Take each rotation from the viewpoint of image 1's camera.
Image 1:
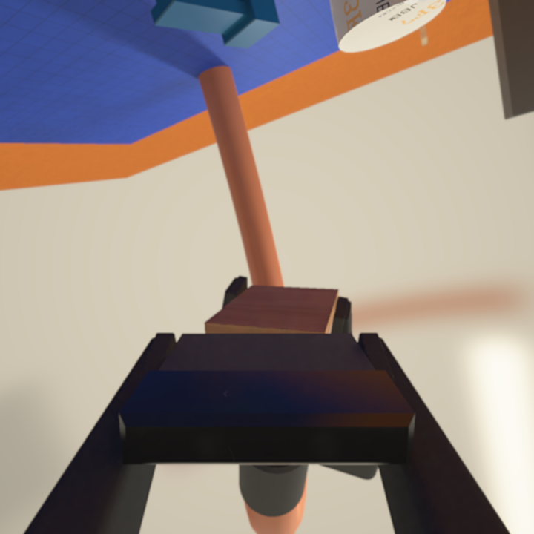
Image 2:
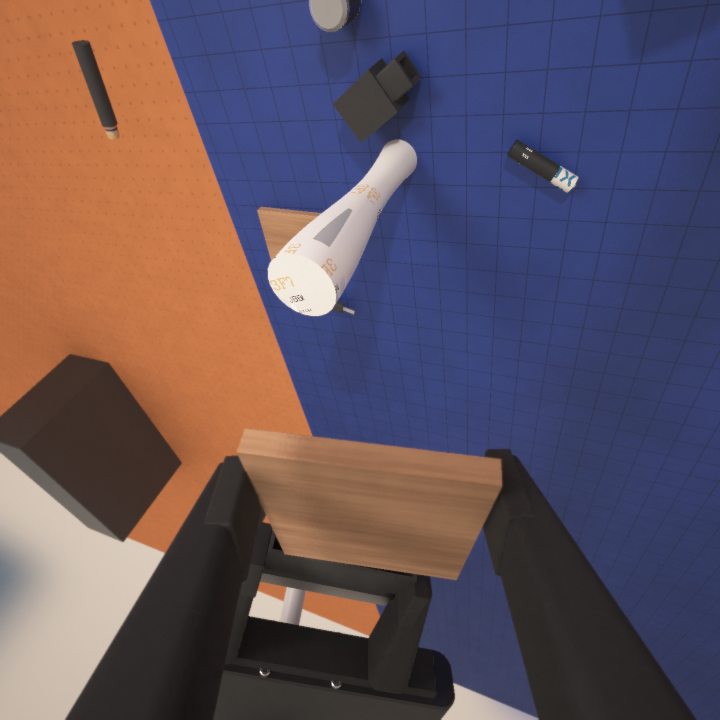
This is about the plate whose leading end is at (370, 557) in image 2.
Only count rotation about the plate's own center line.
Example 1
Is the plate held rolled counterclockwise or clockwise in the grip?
Counterclockwise

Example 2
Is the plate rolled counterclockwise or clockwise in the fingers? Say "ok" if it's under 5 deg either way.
Counterclockwise
